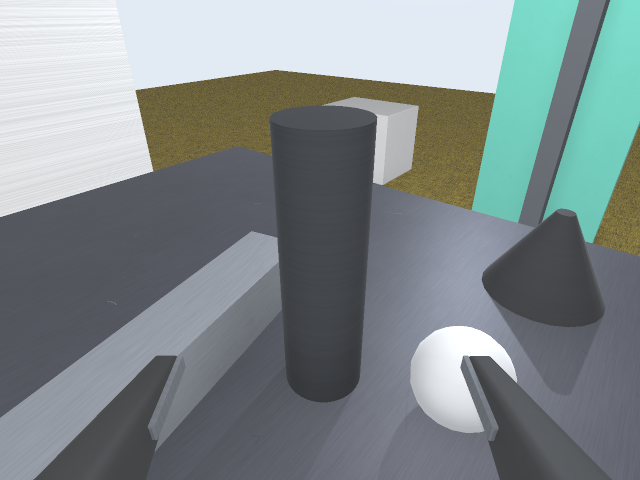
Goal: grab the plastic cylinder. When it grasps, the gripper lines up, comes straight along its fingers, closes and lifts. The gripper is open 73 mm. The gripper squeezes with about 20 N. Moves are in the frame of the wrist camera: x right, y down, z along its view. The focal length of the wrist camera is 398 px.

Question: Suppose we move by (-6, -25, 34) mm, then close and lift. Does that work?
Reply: Yes
